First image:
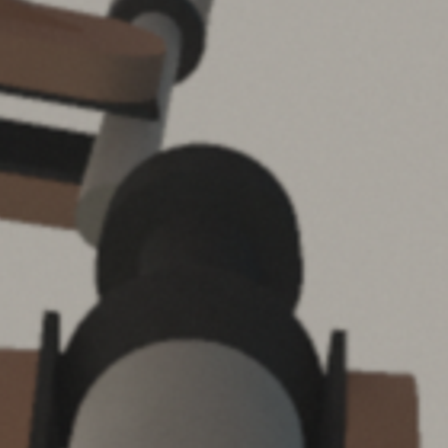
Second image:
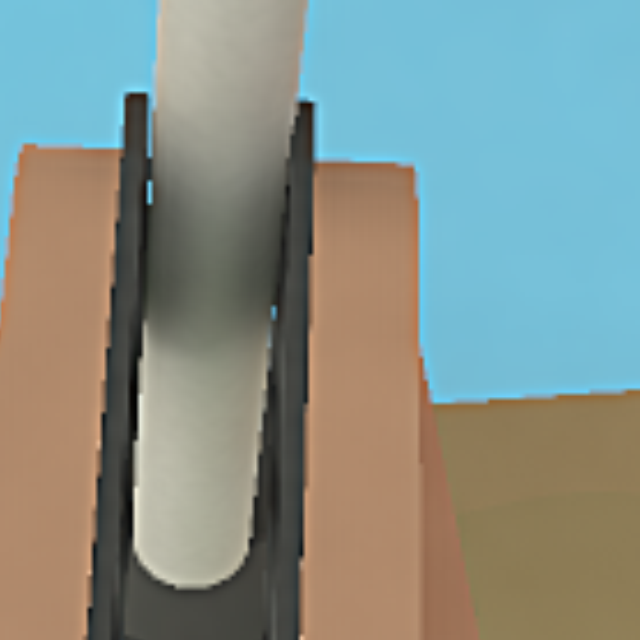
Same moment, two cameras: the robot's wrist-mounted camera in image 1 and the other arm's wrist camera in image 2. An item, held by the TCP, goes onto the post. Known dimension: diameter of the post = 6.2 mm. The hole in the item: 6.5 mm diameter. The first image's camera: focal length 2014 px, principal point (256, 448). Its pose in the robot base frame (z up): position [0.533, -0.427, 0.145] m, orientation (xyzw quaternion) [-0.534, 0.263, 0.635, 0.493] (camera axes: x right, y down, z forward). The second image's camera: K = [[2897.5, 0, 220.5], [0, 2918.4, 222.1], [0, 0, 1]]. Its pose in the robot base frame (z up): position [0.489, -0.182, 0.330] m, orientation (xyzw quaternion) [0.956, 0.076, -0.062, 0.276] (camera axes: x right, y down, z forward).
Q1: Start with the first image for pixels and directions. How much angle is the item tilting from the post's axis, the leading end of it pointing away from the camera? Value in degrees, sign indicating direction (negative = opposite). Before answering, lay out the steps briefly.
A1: If it were straight, the item would be seen about 19° from end-on
It's seen about 15° from end-on
Its back end leans 19 - 15 = 4° closer to the camera, so its leading end points farther from the camera
Answer: +4
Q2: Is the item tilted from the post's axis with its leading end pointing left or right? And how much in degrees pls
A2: 0°
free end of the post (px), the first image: (111, 218)
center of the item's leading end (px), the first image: (201, 239)
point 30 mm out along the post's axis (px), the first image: (79, 352)
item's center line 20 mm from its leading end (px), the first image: (196, 308)
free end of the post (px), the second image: (191, 536)
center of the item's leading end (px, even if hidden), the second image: (196, 421)
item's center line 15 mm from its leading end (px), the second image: (204, 565)
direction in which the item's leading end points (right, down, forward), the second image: [-0.02, -0.61, -0.79]
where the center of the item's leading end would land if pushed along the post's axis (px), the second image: (197, 414)
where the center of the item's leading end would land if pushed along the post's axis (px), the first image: (201, 237)
